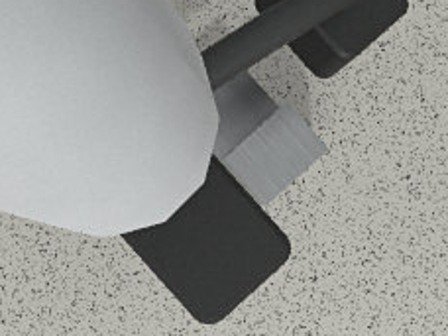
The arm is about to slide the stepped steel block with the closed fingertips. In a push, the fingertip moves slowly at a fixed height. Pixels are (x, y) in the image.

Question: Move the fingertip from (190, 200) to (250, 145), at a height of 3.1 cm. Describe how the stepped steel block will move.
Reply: It slides along with almost no turn.
